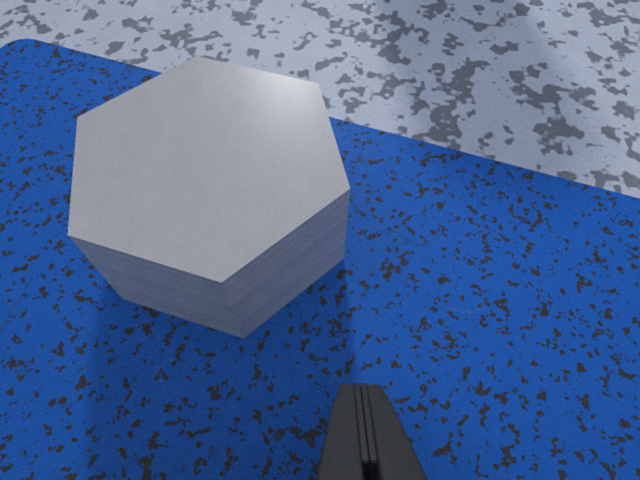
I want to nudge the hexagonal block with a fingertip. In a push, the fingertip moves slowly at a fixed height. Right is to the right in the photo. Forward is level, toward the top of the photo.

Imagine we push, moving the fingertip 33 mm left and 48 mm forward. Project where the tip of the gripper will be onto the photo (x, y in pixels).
[241, 232]

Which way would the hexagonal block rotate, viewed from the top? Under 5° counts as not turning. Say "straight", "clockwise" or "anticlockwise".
straight

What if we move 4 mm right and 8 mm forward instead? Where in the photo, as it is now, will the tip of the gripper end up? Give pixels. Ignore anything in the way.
[374, 363]

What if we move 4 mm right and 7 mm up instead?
[379, 390]
